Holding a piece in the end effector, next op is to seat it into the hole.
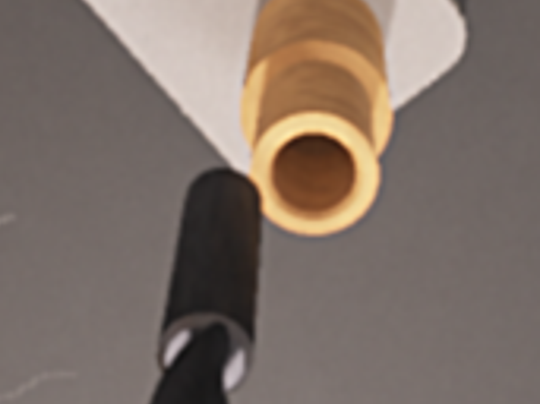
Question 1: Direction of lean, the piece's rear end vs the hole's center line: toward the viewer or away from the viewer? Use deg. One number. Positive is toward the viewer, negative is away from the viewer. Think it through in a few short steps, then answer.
If it were straight, the piece would be seen about 22° from end-on
It's seen about 23° from end-on
Its rear end leans 23 - 22 = 1° away from the viewer, so its leading end points toward the viewer
Answer: -1
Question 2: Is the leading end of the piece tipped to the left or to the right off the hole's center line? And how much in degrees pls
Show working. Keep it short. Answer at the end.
Leading end at (224, 200)
30 mm back along its center line: (206, 351)
If it were straight, that would be at (200, 342)
The difference has a component of 6.0 px to the right
At about 12.8 px/mm, that's 6.0 / 12.8 = 0.5 mm
Its rear end leans asin(0.5 / 30) = 1° that way, so its leading end points to the left
Answer: left, 1 deg
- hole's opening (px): (313, 174)
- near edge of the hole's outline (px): (318, 133)
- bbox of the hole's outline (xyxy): [269, 132, 357, 215]
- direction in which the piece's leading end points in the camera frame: [-0.02, -0.40, 0.92]
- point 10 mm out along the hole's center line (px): (312, 212)
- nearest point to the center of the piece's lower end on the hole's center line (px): (312, 203)
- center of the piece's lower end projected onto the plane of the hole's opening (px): (229, 171)
